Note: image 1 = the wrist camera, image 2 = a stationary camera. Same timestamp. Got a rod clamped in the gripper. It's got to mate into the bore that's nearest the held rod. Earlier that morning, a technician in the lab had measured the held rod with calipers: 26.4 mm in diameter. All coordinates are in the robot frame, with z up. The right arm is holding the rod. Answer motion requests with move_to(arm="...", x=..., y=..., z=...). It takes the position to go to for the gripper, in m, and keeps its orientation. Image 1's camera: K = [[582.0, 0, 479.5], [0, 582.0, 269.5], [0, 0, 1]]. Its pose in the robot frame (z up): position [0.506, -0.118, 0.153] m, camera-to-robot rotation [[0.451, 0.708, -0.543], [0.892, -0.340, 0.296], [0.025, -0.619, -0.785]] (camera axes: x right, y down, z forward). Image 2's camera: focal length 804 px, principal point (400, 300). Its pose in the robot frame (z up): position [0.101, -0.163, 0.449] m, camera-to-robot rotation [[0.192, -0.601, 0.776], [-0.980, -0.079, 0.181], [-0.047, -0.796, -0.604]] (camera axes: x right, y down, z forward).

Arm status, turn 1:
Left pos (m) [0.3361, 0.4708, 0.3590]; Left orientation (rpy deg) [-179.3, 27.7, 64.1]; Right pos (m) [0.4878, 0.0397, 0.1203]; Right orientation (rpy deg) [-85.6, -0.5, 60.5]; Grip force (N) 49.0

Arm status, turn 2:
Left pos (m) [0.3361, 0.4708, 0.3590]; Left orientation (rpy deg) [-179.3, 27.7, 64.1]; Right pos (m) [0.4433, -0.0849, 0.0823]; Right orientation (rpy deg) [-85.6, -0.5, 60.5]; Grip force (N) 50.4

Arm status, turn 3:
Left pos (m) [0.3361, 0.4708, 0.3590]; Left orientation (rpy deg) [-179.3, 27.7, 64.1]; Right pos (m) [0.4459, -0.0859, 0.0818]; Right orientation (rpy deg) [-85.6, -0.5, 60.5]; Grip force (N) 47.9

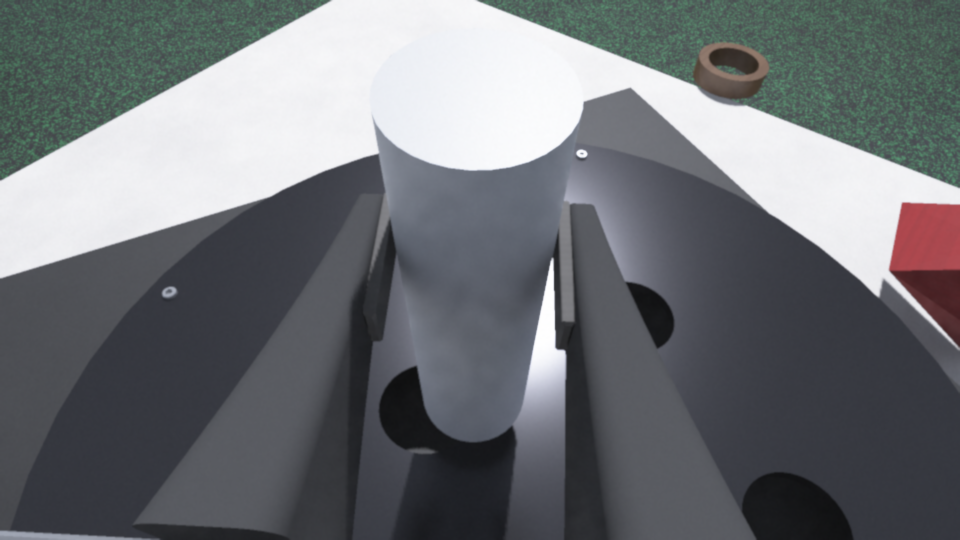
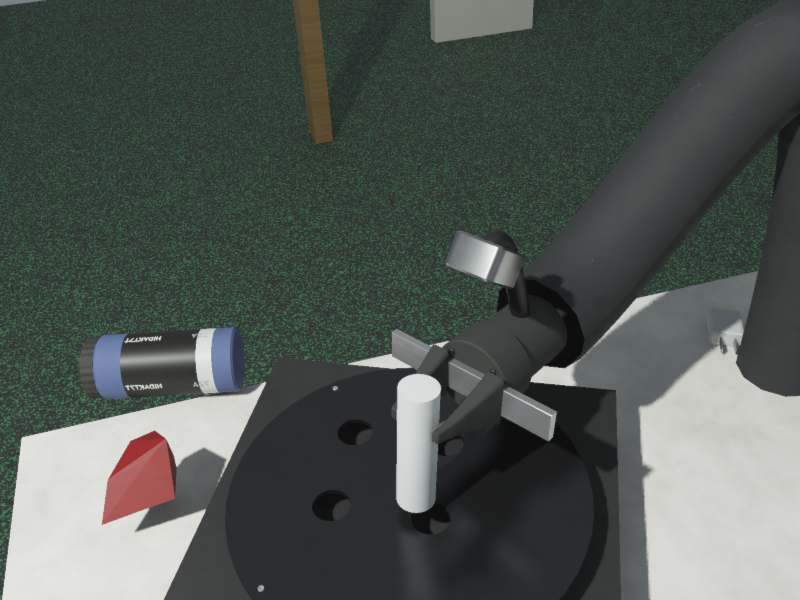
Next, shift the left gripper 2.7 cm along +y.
move_to(arm="left", x=0.3361, y=0.4978, z=0.3590)
